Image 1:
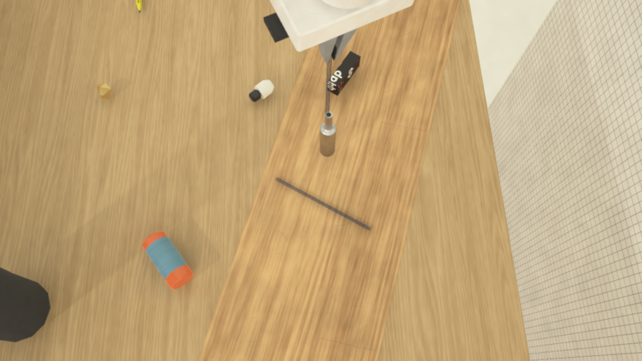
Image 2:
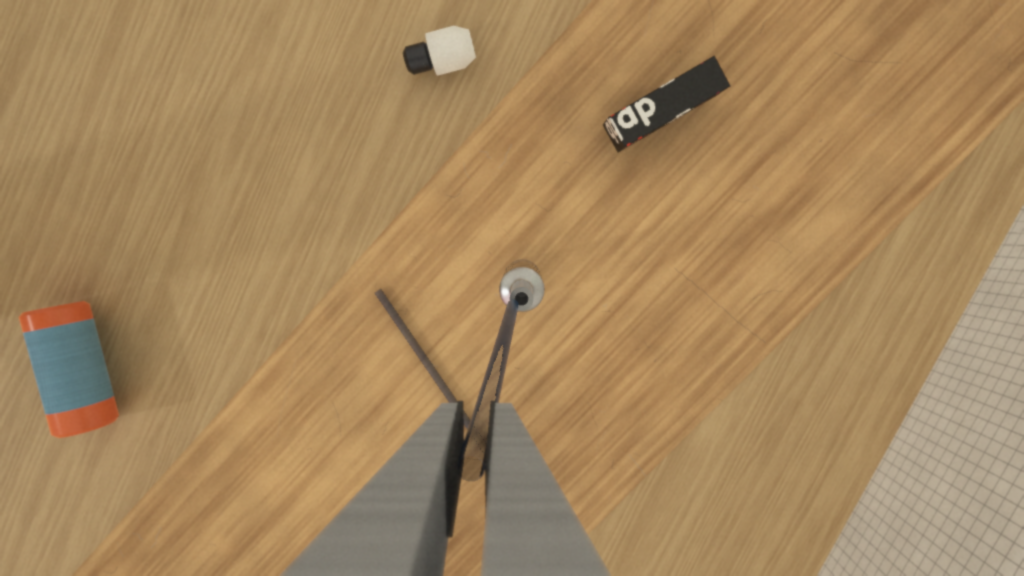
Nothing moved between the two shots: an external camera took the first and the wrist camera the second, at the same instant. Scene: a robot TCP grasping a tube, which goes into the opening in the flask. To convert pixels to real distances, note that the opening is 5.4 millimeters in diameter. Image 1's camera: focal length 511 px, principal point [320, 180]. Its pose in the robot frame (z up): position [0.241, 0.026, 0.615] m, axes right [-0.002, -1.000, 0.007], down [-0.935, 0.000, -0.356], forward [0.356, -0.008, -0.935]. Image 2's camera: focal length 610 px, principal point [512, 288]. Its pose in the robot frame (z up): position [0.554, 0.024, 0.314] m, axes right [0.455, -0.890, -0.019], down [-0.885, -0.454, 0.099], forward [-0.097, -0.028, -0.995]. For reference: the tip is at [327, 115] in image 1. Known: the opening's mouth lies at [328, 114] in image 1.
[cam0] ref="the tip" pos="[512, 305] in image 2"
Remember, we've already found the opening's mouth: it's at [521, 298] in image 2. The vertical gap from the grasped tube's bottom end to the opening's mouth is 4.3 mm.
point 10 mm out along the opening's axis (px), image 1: [329, 110]
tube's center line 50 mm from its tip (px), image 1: [327, 95]
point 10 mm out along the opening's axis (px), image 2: [521, 302]
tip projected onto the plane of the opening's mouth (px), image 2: [513, 303]
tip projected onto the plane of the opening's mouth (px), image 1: [327, 117]
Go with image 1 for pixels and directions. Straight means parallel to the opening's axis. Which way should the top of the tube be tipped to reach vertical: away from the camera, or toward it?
away
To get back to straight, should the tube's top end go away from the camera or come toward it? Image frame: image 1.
Away
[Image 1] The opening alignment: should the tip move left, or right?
right
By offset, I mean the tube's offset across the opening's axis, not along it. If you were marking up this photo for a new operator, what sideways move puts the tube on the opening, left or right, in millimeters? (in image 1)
Right, 1.9 mm
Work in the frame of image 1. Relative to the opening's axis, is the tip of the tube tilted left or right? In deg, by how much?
0°
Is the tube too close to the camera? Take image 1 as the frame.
Yes.
